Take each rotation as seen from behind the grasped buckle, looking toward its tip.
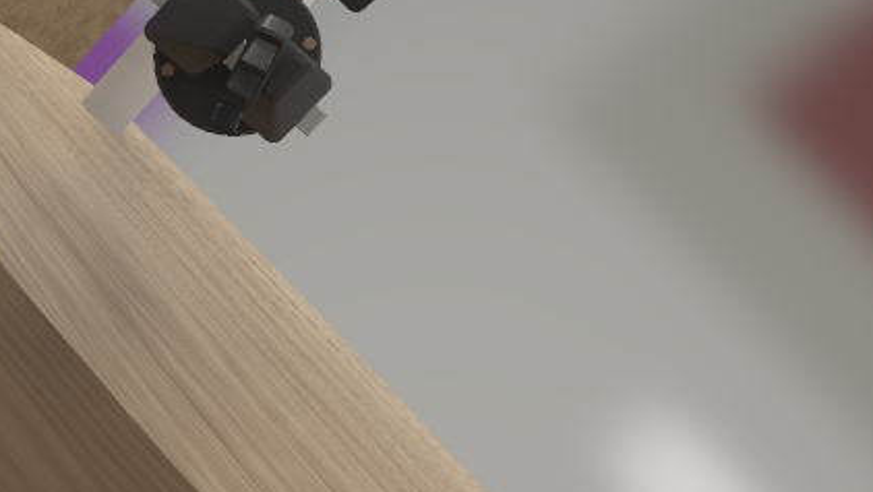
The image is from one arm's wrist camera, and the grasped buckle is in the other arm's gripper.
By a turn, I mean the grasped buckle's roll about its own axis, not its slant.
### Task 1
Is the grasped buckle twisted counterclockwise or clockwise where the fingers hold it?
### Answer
clockwise

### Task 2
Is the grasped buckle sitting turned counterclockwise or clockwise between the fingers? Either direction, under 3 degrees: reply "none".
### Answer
clockwise

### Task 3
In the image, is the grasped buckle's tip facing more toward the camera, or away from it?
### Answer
toward
